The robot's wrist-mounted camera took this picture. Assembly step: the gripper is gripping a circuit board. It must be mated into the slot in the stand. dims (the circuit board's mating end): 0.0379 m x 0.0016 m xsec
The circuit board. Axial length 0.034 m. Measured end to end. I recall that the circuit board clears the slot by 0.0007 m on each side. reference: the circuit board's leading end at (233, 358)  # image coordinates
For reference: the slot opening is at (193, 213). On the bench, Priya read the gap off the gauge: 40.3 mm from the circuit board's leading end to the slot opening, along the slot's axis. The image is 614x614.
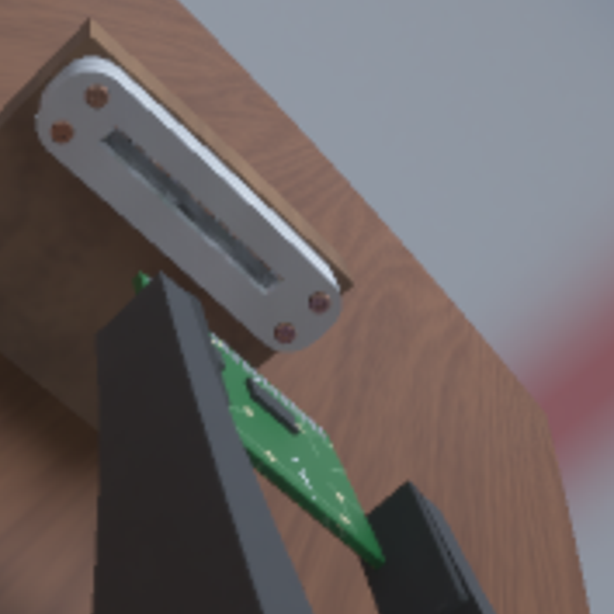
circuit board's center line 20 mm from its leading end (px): (259, 426)
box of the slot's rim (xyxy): [102, 130, 278, 291]
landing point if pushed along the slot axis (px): (210, 242)
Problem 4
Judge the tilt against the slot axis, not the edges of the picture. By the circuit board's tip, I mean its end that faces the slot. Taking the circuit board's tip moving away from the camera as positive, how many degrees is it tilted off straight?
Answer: 3°
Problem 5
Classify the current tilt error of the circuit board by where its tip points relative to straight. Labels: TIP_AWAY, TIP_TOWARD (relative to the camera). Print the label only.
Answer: TIP_AWAY
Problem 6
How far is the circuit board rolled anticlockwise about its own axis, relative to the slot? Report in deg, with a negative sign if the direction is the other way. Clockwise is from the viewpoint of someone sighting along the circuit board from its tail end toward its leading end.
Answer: 1
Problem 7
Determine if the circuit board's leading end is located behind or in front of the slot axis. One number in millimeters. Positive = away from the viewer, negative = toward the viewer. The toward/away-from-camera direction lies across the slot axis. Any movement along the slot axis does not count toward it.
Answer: 5.9
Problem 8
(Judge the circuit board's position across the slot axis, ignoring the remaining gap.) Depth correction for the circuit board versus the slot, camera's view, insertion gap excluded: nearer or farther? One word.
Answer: nearer
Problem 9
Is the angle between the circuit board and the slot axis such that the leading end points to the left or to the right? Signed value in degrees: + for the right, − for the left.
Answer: -4
